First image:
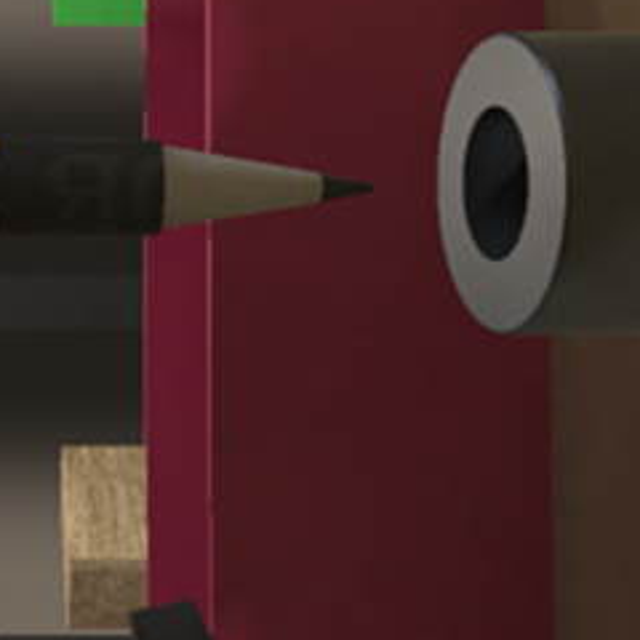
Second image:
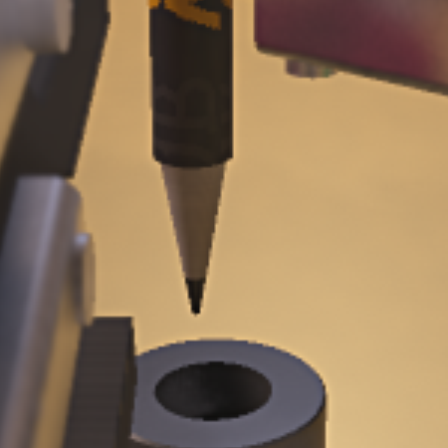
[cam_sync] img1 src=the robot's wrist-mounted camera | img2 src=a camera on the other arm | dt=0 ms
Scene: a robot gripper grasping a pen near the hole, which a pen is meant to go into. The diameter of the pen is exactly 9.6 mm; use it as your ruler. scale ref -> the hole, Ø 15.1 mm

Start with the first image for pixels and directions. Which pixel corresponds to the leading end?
(371, 188)
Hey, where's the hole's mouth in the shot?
(493, 183)
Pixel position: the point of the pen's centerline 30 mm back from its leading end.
(66, 186)
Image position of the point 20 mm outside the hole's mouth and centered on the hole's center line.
(286, 183)
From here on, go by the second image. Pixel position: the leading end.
(196, 312)
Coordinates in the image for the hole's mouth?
(213, 390)
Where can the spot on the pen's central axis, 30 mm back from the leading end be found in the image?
(191, 81)
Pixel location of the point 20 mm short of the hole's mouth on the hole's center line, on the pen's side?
(211, 246)
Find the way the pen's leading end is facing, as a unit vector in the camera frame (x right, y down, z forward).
[-0.01, 0.93, 0.36]
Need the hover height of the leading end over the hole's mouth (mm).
11.2 mm
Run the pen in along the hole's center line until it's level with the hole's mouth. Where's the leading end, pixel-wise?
(197, 391)
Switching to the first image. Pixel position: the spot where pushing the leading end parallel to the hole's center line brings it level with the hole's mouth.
(484, 188)
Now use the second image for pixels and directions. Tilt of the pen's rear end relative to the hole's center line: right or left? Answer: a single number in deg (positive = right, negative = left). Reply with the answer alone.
0.0
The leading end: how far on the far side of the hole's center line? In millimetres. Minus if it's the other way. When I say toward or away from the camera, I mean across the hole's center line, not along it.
-0.2
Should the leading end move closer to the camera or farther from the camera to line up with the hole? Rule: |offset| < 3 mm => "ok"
ok
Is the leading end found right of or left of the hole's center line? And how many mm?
Left, 2.0 mm
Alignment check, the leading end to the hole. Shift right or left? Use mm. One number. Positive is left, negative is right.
-2.0
